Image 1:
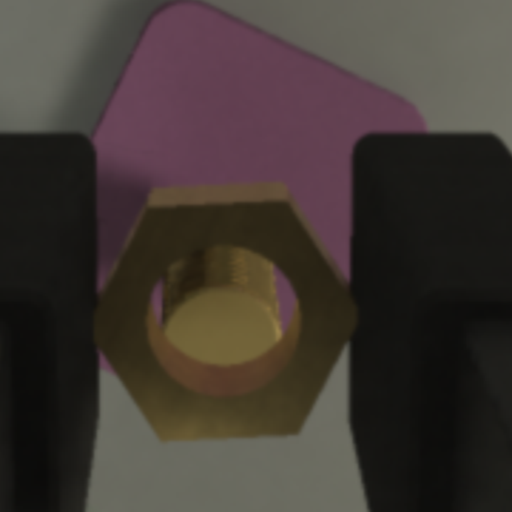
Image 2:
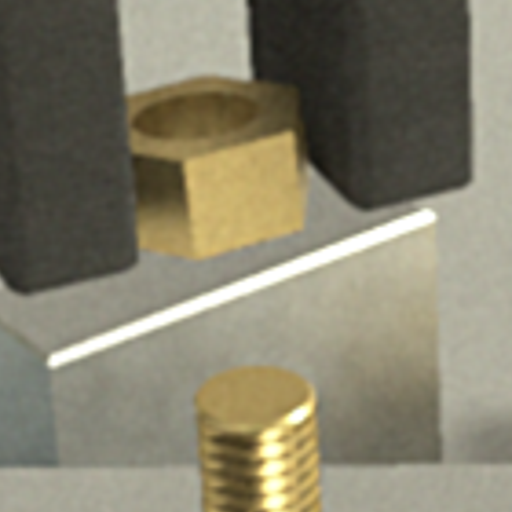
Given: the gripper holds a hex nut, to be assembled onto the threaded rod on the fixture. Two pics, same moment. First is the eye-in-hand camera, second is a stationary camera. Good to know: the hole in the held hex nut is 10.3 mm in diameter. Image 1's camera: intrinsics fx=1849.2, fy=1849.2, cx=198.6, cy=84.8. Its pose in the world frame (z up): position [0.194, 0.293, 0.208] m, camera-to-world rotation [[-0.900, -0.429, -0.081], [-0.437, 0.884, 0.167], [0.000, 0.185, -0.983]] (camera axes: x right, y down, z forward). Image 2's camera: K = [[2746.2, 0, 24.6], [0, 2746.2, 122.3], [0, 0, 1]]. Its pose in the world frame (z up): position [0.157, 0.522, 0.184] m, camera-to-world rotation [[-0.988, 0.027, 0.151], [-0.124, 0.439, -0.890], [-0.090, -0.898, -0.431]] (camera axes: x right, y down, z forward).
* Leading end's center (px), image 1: (223, 294)
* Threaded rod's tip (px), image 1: (220, 346)
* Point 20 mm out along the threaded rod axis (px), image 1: (224, 440)
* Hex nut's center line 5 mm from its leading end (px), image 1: (223, 310)
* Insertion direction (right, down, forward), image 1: [0.00, -0.19, 0.98]
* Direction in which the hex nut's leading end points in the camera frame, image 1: [0.02, -0.10, 0.99]
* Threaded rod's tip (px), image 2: (254, 394)
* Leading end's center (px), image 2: (207, 213)
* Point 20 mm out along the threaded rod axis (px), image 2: (240, 171)
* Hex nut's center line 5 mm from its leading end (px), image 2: (200, 156)
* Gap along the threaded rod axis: 12.5 mm
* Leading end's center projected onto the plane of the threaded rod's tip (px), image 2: (216, 348)
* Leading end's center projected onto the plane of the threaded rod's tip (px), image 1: (221, 247)
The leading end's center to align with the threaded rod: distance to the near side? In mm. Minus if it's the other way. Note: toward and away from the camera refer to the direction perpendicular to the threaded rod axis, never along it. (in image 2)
7.6
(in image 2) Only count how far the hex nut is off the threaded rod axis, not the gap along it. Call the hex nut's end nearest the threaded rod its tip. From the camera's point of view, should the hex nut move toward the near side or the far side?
Toward the near side.
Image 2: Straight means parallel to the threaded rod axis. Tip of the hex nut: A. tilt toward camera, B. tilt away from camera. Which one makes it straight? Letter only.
B
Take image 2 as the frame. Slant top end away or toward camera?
toward
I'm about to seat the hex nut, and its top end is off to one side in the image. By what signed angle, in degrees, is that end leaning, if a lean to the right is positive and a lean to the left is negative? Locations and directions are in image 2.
-3°
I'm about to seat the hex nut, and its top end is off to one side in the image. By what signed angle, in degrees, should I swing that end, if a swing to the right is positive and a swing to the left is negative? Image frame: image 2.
3°
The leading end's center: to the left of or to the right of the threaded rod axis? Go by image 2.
Left
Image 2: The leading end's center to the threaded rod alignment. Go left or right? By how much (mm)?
Right, 2.8 mm
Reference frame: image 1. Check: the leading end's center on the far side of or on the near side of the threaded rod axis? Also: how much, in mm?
Near side, 8.1 mm
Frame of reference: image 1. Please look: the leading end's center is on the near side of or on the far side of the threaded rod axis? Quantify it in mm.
Near side, 8.1 mm
